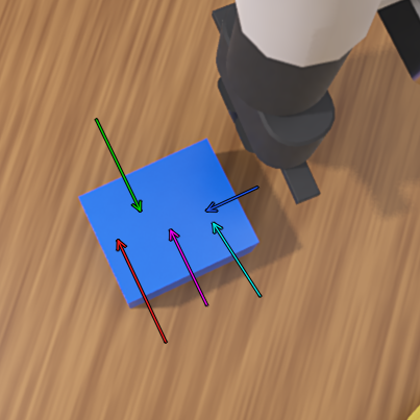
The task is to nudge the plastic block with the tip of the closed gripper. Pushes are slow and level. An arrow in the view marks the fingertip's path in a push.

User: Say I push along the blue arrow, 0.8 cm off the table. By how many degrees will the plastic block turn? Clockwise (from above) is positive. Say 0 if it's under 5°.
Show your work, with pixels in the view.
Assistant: The push goes from (257, 187) to (207, 210).
In the view, it goes mostly left.
The center of mass is at (167, 225).
The push's line passes through the center of mass.
Pushing left, through the center of mass, slides it with almost no turn.
Answer: 0
